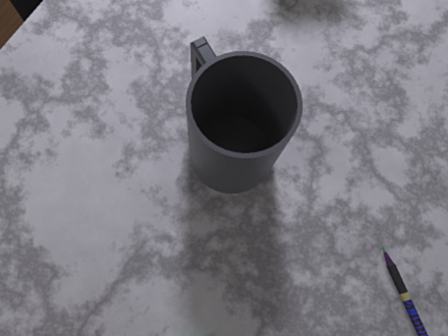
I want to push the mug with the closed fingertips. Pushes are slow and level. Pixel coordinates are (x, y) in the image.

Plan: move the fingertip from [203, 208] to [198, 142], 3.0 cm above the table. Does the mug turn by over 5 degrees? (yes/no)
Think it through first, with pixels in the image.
In the image, it goes mostly up.
The center of mass is at [231, 129]. Projected to the push's height, it's at [230, 136].
The push's line passes left of the center of mass.
Pushing up, left of the center of mass, turns it clockwise.
Answer: yes
